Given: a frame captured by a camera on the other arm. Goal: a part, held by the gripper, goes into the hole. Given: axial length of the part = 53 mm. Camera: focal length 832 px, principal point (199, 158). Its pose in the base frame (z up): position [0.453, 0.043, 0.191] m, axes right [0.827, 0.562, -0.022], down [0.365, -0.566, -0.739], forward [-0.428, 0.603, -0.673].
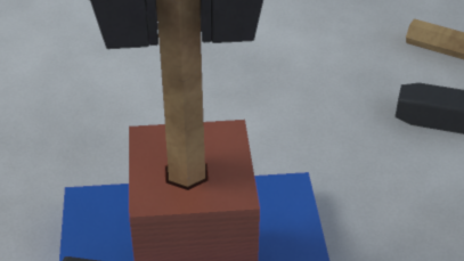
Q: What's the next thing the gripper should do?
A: It's lined up and straight, so push it straight in.

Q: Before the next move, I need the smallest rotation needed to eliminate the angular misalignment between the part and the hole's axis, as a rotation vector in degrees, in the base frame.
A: [0, 0, 0]

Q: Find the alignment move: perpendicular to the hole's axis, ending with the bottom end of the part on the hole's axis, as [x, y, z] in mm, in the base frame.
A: [0.1, -0.1, 0.0]

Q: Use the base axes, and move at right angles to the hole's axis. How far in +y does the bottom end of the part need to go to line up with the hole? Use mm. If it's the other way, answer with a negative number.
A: -0.1
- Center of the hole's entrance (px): (186, 173)
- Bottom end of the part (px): (186, 172)
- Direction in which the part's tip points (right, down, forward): [0.03, 0.74, 0.67]
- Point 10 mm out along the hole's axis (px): (185, 141)

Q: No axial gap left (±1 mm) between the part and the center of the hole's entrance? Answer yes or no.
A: Yes
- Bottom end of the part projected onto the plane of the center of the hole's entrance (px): (186, 172)
